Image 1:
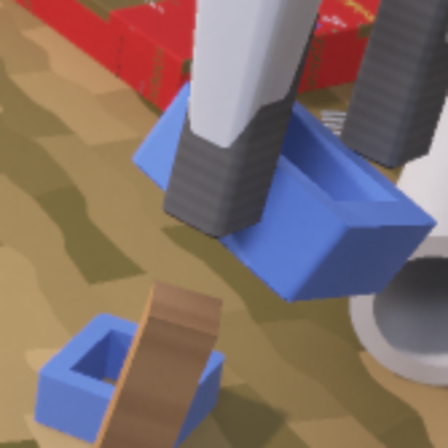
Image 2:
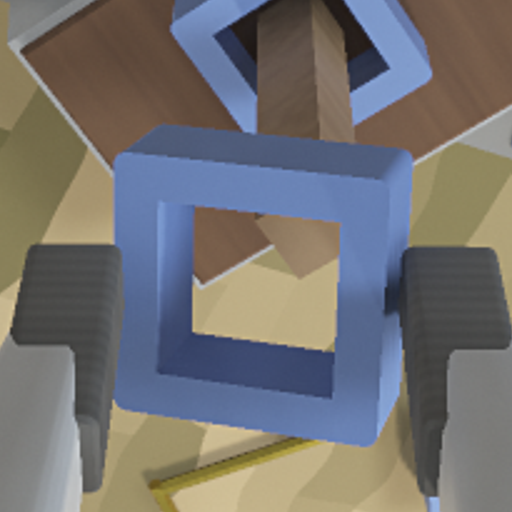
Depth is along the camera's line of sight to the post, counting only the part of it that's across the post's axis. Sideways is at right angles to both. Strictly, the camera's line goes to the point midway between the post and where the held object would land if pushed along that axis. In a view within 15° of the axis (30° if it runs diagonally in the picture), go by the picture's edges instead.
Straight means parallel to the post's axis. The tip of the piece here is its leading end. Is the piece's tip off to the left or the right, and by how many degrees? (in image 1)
The left, 15.2°

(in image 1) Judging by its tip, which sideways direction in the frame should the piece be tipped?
Right

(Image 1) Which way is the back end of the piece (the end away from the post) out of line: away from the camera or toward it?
Away from the camera

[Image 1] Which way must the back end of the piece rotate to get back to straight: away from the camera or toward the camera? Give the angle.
Toward the camera, 10.1°

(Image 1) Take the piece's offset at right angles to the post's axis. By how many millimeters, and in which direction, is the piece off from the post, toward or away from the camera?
2.0 mm away from the camera

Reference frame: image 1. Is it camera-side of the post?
No.

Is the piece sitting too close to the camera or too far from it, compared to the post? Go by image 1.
Too far

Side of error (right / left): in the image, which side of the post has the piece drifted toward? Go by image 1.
Right

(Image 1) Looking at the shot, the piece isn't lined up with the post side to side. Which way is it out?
Right

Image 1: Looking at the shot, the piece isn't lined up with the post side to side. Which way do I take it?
Left
